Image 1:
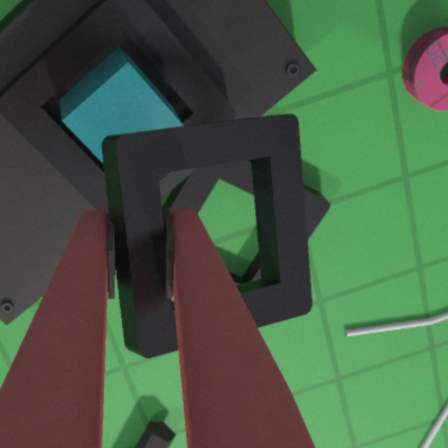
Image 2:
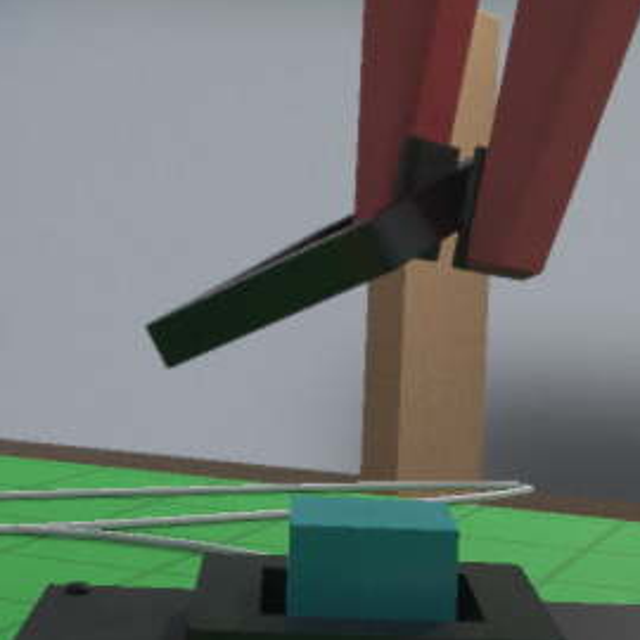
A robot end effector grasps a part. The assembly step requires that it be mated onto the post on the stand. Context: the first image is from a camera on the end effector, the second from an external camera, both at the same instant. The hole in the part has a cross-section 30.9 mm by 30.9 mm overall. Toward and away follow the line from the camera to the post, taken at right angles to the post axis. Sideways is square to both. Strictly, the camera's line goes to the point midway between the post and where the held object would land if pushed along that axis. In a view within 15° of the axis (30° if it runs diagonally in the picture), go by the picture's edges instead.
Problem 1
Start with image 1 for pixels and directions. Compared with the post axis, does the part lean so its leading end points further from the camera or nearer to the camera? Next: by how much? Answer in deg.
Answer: further, 9.7°
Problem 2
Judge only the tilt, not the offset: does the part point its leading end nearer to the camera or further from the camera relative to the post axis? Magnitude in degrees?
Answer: further, 9.7°
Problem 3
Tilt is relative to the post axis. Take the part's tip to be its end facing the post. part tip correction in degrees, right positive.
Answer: 27.4
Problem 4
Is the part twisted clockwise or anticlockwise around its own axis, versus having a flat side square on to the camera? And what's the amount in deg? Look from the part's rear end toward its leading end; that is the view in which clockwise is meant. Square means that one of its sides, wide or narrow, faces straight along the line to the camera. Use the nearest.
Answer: anticlockwise, 16.0°
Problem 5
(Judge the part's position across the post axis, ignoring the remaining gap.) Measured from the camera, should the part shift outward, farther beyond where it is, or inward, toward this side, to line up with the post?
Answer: Inward
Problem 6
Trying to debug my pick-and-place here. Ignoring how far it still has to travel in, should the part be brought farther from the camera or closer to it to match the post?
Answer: Closer
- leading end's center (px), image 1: (204,228)
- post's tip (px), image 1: (123,123)
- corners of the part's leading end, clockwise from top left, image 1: (99,136), (277,114), (293,307), (124,353)
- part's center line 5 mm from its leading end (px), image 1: (216,230)
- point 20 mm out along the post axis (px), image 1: (132,148)
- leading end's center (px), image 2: (364,268)
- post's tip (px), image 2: (371,512)
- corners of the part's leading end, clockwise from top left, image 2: (160,373), (339,267), (563,166), (396,270)
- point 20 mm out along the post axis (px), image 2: (376,373)
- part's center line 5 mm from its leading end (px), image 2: (349,239)
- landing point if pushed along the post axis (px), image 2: (355,486)
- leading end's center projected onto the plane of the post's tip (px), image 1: (178,175)
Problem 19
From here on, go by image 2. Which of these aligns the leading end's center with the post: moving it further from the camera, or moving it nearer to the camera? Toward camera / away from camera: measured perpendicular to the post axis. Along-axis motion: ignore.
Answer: nearer
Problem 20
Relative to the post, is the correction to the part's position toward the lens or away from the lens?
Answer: Toward the lens
